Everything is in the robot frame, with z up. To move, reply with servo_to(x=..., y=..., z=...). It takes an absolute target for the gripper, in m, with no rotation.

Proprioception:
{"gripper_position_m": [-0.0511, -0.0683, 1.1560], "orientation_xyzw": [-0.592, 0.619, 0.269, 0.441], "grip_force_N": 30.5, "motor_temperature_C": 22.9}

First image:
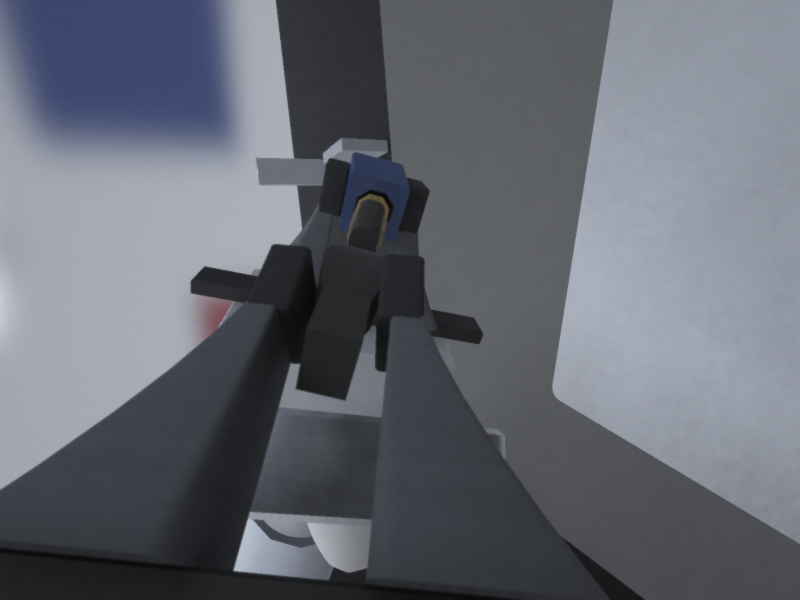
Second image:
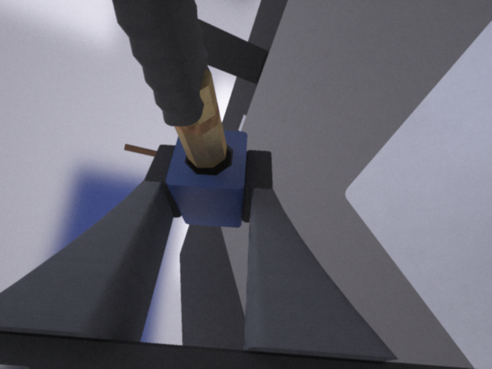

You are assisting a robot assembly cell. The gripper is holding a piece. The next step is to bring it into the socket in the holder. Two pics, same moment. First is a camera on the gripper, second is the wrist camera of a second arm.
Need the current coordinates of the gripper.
[-0.0511, -0.0683, 1.1560]
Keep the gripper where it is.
servo_to(x=-0.0511, y=-0.0683, z=1.1560)
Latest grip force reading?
30.5 N
